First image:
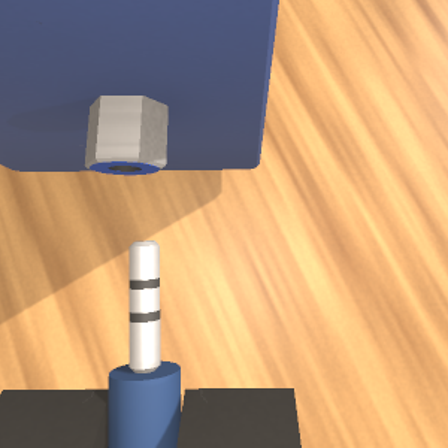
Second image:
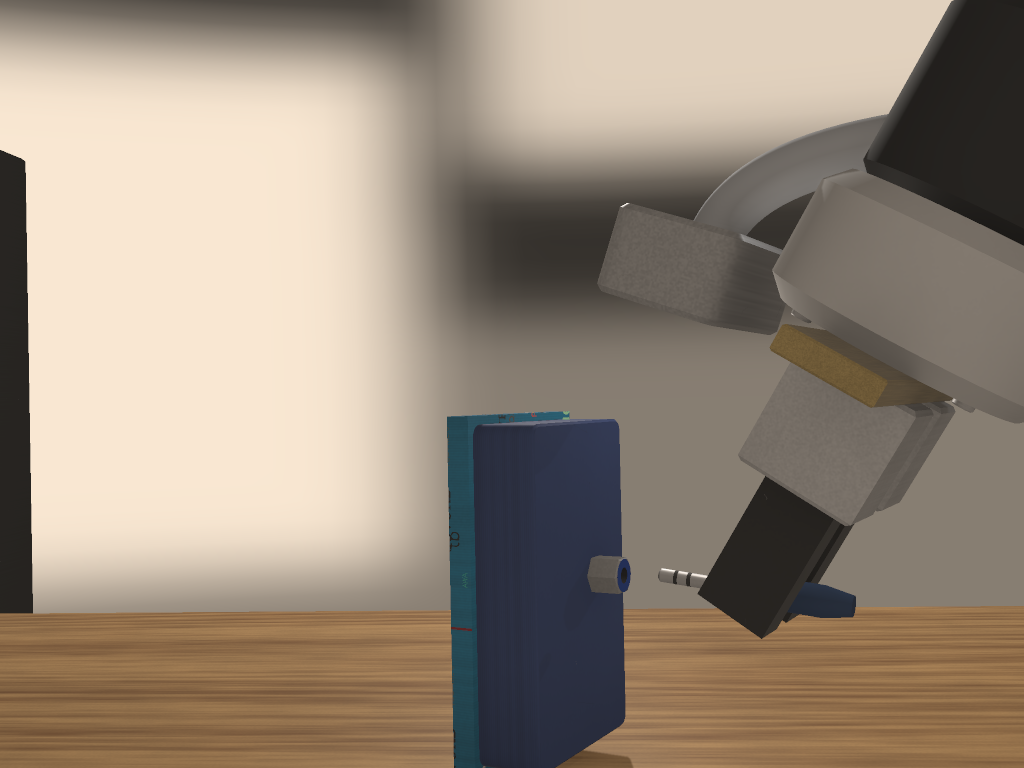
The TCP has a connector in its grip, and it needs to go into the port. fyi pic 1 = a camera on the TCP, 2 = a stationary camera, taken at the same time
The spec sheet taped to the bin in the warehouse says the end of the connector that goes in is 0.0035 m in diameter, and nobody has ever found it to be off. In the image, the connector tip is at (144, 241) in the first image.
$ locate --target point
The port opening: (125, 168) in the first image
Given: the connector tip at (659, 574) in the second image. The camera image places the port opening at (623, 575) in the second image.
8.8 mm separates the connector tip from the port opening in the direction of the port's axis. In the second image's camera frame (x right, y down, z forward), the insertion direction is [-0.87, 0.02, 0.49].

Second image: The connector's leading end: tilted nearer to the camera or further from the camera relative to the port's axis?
nearer
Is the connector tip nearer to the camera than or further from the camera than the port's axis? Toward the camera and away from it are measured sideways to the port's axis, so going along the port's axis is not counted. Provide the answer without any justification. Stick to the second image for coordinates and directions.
further
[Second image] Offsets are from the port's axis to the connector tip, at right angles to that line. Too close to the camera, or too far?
Too far.
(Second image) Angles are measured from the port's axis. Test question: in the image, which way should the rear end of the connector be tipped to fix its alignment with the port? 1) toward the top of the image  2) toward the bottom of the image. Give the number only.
1
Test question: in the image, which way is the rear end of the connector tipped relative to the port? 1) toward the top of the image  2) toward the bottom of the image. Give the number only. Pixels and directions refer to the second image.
2
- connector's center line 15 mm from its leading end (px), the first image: (145, 380)
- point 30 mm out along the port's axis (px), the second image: (735, 582)
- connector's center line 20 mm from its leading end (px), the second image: (735, 587)
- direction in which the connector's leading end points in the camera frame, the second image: [-0.89, -0.08, 0.46]
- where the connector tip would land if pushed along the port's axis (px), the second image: (628, 572)
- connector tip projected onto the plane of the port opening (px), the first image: (148, 167)
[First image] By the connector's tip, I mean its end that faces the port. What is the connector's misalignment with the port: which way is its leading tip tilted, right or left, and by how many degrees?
Left, 3 degrees
